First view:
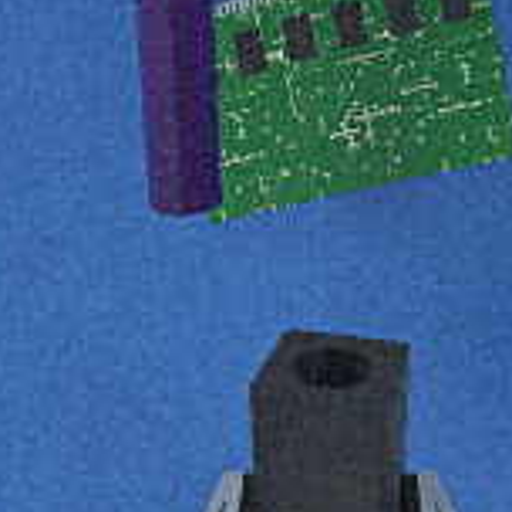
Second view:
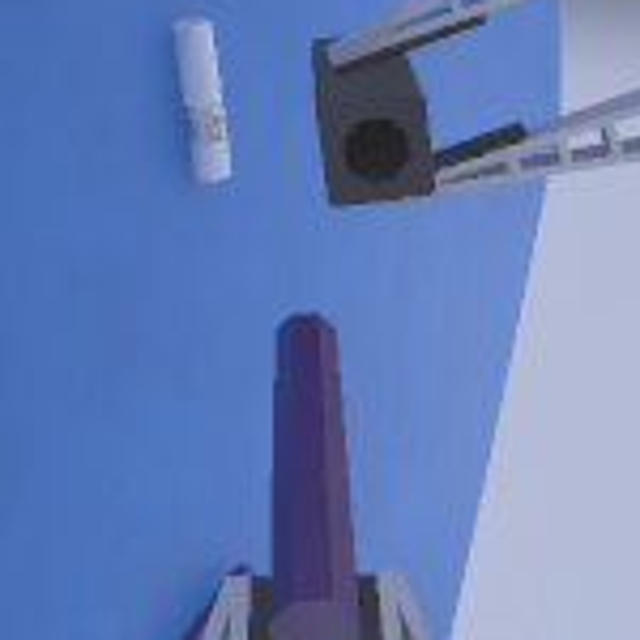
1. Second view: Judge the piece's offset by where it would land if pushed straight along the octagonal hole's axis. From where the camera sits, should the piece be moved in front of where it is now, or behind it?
in front
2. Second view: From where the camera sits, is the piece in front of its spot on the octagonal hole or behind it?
behind
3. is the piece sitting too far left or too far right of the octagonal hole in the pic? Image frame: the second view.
too far left
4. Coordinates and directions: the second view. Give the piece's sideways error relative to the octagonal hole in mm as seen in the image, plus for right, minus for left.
-15 mm
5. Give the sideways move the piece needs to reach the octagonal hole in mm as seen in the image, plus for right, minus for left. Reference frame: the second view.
+15 mm
